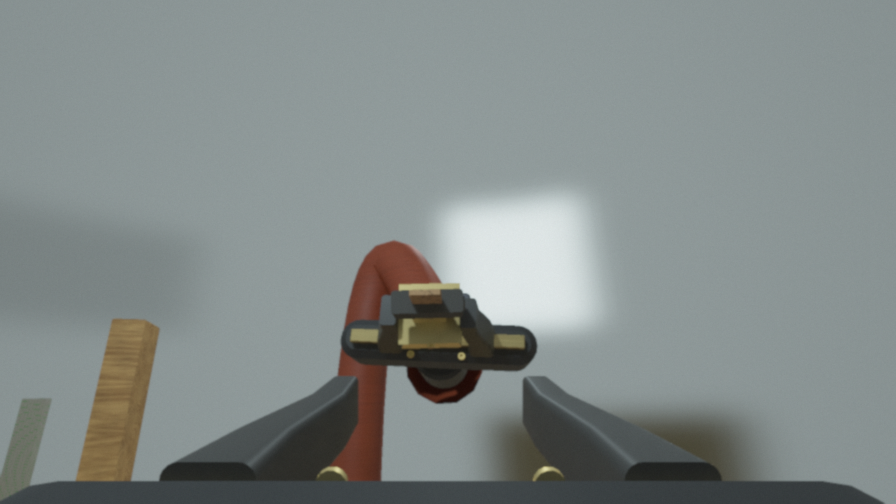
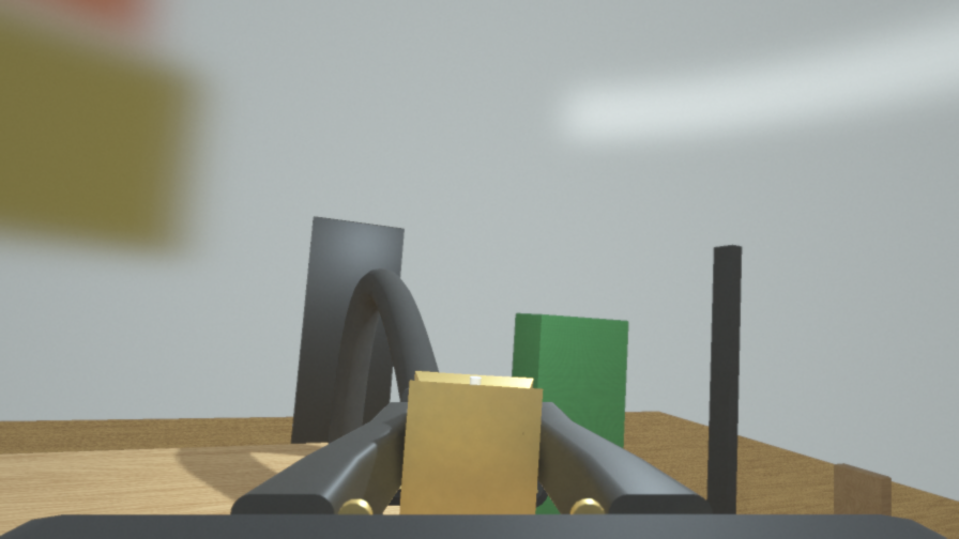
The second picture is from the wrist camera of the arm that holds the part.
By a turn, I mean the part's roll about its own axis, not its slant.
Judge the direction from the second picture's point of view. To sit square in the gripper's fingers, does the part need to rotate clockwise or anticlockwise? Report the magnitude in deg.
Anticlockwise, 4°

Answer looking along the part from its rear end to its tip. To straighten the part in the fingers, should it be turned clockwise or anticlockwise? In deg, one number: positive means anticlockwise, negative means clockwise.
4

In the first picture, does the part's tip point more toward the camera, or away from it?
Toward
